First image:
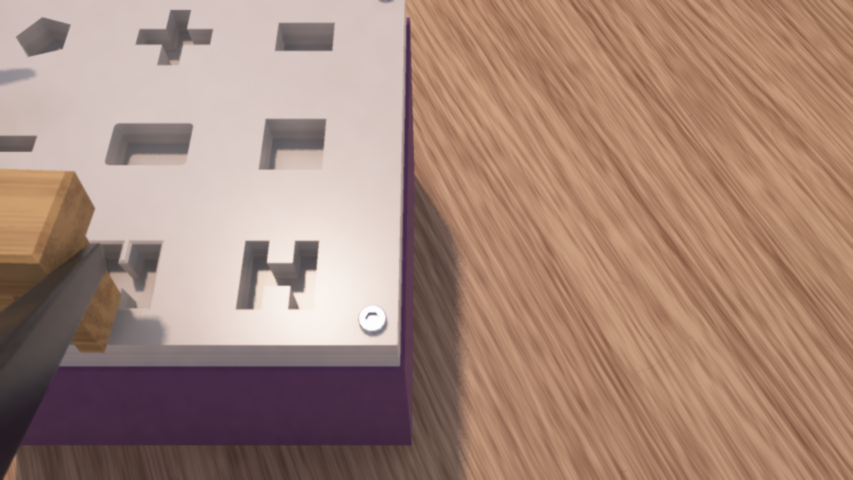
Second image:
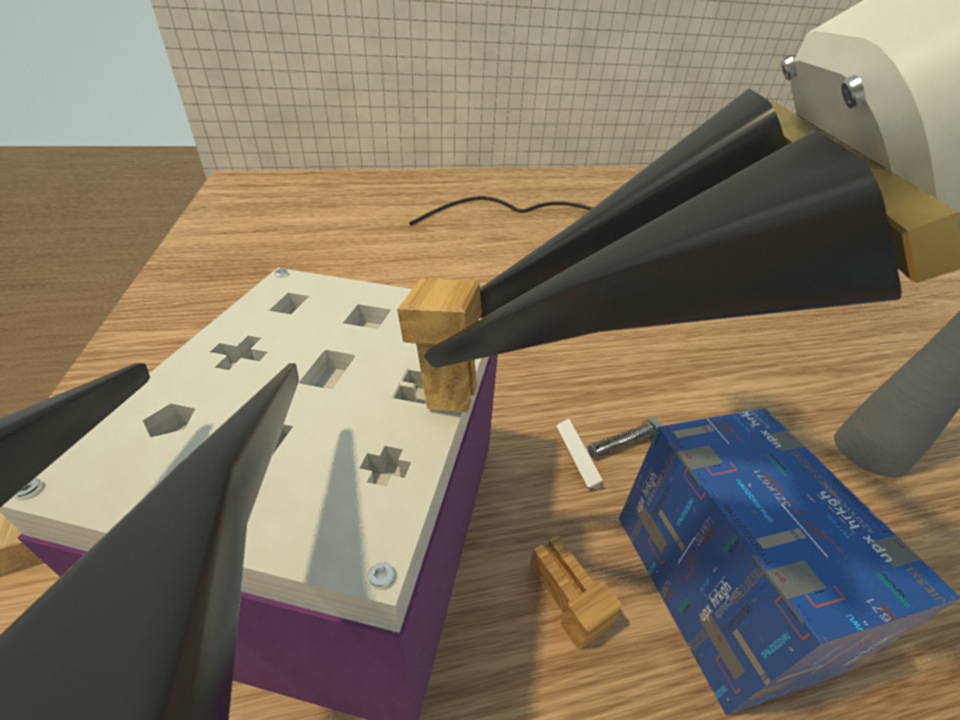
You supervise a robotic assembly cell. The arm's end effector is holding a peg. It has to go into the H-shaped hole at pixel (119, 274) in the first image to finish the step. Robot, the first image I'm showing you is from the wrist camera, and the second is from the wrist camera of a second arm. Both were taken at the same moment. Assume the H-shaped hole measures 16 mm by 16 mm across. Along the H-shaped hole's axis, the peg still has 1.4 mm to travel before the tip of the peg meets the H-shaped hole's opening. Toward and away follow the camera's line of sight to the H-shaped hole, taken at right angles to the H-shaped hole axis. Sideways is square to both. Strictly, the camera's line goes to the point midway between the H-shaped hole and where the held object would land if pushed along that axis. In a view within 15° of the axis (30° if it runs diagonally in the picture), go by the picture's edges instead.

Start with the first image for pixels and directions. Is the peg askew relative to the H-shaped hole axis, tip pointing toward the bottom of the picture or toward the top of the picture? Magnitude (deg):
8° down
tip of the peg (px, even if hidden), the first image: (81, 323)
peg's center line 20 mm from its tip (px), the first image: (44, 274)
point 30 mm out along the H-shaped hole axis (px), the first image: (54, 207)
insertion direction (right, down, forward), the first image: [0.00, 0.47, 0.89]
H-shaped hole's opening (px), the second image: (422, 386)
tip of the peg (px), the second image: (452, 399)
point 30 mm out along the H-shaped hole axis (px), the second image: (420, 315)
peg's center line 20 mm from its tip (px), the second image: (446, 350)
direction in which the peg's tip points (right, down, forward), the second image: [0.06, 0.83, 0.56]
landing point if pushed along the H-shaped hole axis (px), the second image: (452, 401)
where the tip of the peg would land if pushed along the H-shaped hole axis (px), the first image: (84, 325)

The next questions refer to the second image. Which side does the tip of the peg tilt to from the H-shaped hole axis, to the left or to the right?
right

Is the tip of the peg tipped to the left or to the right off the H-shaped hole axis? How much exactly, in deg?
6° right
